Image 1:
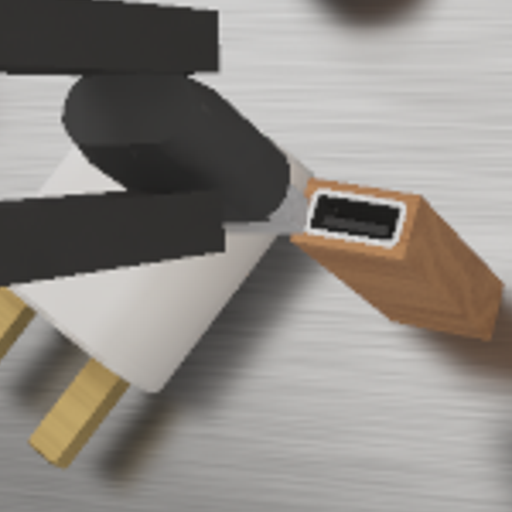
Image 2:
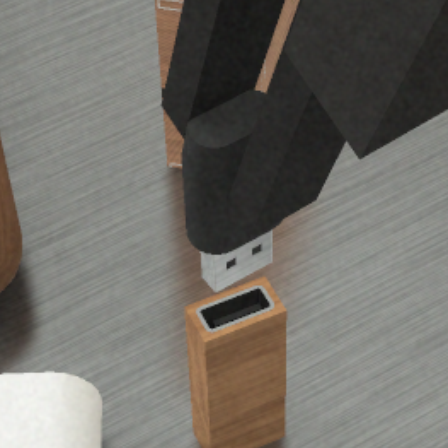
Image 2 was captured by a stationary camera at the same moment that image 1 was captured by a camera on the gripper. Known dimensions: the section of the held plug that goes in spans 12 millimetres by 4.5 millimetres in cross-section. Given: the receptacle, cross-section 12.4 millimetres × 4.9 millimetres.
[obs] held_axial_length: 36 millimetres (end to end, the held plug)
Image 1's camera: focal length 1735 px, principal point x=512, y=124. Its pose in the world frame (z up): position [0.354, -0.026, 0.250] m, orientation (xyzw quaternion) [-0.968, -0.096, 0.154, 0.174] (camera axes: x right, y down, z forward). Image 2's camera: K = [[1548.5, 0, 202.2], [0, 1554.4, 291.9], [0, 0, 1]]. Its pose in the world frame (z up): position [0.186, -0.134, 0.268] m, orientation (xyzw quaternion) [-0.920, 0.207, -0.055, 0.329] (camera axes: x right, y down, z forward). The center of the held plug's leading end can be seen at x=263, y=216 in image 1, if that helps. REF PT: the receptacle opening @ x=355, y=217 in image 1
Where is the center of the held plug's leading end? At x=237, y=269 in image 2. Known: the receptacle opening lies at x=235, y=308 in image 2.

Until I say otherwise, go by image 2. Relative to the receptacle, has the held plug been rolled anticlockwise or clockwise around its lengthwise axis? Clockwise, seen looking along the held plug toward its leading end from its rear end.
Anticlockwise
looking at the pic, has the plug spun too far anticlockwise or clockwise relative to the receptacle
anticlockwise
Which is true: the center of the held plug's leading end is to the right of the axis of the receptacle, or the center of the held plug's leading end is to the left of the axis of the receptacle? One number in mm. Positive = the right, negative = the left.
0.5
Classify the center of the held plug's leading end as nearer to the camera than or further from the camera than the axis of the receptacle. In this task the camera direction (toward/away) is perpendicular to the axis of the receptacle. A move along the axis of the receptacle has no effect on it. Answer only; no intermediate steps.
Nearer
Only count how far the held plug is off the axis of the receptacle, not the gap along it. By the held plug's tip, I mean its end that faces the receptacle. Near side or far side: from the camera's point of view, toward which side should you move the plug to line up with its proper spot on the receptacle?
Far side
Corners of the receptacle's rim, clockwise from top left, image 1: x=318, y=194, x=402, y=207, x=392, y=242, x=308, y=228
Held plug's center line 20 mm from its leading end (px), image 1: x=193, y=160
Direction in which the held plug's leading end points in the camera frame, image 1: [0.26, 0.37, 0.89]
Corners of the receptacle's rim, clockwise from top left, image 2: x=199, y=310, x=259, y=287, x=271, y=306, x=210, y=329
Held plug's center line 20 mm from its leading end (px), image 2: x=235, y=190
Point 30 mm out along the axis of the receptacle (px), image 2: x=232, y=199
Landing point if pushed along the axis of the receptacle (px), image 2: x=239, y=341
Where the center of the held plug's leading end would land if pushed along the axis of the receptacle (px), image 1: x=323, y=265
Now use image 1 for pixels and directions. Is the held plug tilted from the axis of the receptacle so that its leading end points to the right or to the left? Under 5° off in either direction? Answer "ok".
ok
